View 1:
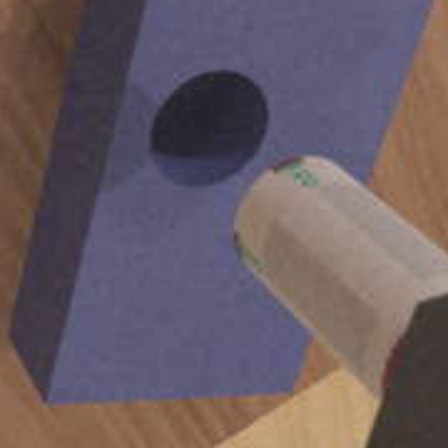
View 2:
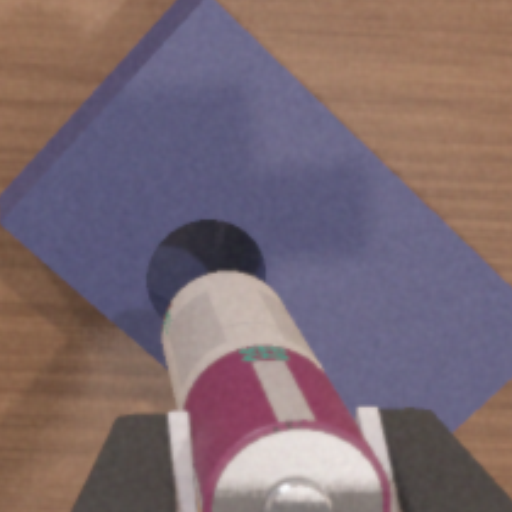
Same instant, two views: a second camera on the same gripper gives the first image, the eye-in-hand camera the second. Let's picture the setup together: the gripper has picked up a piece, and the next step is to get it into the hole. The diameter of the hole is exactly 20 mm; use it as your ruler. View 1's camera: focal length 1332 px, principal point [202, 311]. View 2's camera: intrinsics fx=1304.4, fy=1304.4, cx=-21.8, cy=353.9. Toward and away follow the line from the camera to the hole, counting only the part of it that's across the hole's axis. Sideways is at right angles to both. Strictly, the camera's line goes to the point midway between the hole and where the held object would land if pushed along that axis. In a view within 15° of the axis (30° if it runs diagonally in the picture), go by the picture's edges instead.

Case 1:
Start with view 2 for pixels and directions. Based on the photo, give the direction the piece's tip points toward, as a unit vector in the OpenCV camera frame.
[0.07, -0.28, 0.96]
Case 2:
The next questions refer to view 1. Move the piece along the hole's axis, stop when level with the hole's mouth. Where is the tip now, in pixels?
[204, 120]
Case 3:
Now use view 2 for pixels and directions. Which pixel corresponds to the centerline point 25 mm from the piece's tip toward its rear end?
[246, 384]
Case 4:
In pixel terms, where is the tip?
[224, 332]
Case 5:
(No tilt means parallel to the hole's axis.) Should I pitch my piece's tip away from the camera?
No.
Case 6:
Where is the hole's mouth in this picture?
[206, 277]
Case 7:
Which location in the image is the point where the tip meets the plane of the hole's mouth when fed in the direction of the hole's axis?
[193, 278]
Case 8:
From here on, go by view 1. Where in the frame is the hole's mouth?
[210, 130]
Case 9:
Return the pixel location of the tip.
[293, 217]
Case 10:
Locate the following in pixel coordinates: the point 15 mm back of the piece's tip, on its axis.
[348, 267]
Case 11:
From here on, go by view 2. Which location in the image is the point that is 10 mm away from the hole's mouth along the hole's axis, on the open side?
[216, 294]
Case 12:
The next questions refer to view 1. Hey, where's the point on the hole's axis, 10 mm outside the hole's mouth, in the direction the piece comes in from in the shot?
[238, 161]
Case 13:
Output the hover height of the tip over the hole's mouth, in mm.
29
